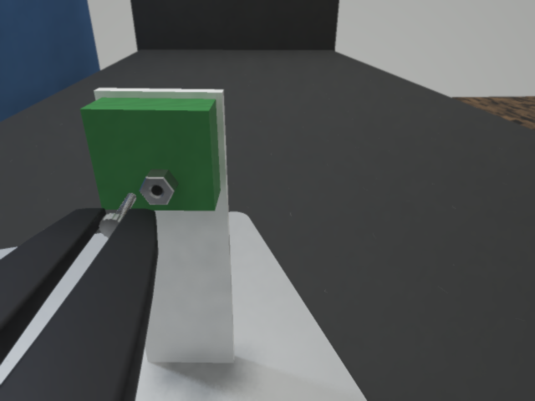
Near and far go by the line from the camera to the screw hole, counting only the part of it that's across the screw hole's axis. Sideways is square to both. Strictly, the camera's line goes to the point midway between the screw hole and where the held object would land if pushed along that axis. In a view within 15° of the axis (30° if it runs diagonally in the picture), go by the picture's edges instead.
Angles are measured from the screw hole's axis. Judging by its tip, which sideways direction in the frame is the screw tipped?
Left

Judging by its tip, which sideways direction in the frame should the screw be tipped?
Right

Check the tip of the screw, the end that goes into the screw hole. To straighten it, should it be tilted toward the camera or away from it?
Away from it

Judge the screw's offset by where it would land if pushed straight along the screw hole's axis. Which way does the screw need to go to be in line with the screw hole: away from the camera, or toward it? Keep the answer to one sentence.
It needs to go toward the camera.

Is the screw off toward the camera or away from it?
away

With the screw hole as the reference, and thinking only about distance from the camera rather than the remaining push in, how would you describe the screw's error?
Further from the camera than the target

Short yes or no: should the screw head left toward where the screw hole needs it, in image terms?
No
